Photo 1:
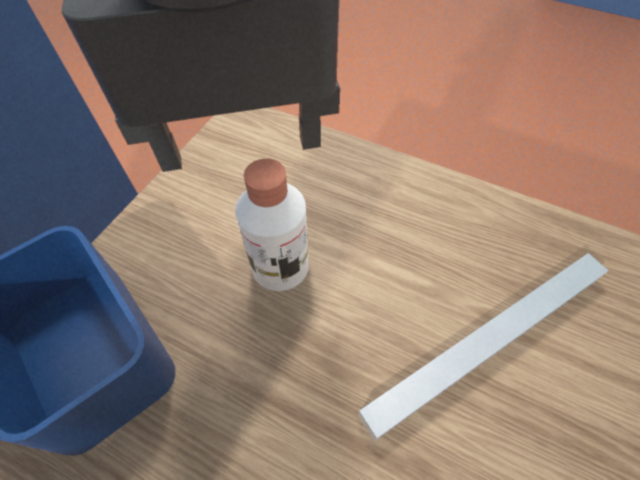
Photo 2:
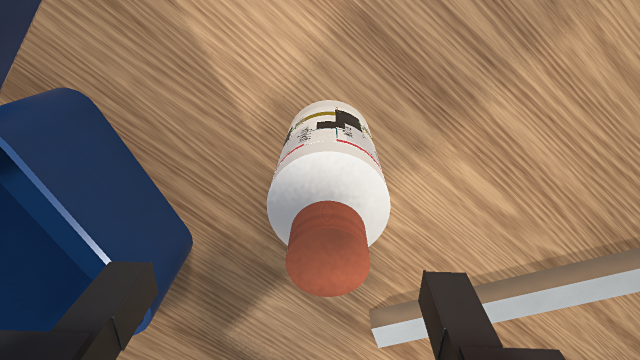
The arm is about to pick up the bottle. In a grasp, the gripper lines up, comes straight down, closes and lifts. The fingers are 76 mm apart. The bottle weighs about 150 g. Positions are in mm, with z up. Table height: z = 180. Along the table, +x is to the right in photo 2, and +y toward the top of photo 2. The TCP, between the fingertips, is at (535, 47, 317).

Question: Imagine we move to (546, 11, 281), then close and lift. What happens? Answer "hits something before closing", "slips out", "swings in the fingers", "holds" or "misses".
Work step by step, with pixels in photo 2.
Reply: Open fingertips: (233, 289) and (417, 295)
Their height above the table: 101 mm
Way in: clear.
Between the pads: nothing. They close 10 mm to the side of it.
Answer: misses
